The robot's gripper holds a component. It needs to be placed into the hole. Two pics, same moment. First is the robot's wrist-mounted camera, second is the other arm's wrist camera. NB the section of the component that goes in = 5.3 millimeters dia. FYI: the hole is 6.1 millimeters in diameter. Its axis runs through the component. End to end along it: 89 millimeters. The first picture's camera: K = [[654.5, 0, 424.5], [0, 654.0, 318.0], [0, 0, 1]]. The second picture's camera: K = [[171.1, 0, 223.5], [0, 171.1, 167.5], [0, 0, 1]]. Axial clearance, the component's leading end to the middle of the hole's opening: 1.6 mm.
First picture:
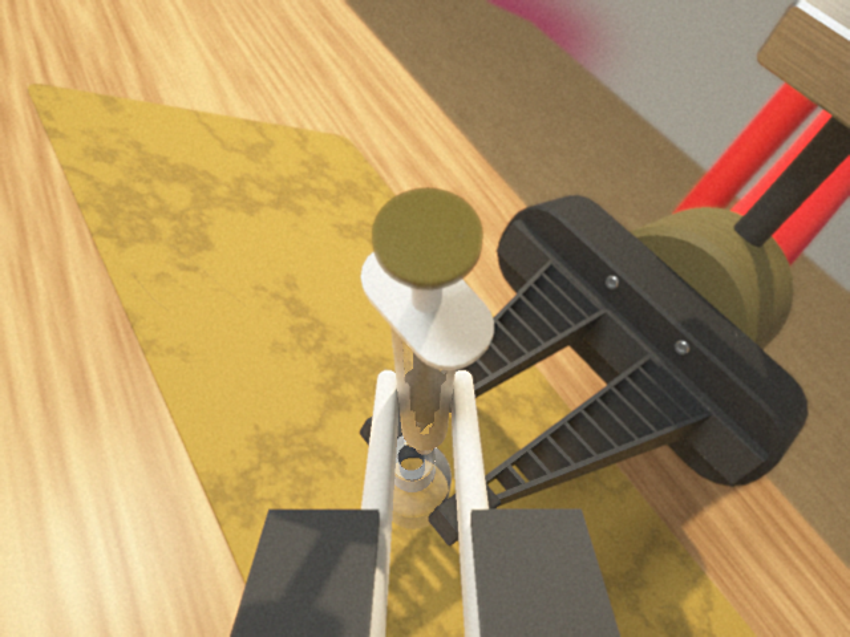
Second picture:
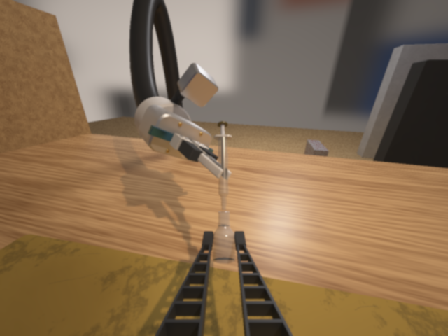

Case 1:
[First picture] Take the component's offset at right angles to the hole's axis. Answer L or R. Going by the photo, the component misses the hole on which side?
R

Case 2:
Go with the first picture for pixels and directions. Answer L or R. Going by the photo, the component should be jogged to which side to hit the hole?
L

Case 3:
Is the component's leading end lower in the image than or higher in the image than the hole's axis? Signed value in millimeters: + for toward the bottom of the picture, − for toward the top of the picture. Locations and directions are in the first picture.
-2.2

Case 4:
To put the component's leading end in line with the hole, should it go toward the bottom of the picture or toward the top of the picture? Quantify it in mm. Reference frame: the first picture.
Down, 2.2 mm

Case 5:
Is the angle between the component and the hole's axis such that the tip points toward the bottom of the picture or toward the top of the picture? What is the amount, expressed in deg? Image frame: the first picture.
Up, 1.0°

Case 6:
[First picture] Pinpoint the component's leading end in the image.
[424, 445]

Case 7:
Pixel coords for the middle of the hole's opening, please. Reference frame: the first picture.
[411, 456]

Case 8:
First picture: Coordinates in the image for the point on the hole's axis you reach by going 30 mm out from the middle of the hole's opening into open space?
[408, 417]

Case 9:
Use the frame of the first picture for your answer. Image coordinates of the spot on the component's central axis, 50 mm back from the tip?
[425, 368]

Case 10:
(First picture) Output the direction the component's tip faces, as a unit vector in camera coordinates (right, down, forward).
[0.00, 0.42, 0.91]

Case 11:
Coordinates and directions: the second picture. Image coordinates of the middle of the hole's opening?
[224, 211]

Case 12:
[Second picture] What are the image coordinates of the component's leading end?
[223, 209]

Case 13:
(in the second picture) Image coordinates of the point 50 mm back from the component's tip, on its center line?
[223, 158]

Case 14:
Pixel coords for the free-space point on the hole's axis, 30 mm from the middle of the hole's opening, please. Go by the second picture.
[224, 180]

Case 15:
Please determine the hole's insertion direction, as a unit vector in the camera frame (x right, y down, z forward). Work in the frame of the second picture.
[0.00, 0.97, -0.24]

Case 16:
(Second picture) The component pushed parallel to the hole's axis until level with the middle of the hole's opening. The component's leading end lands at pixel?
[223, 211]

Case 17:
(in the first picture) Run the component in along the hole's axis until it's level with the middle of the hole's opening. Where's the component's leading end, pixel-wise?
[424, 447]

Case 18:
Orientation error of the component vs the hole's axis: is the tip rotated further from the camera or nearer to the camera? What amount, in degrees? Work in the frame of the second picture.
Nearer, 0.5°
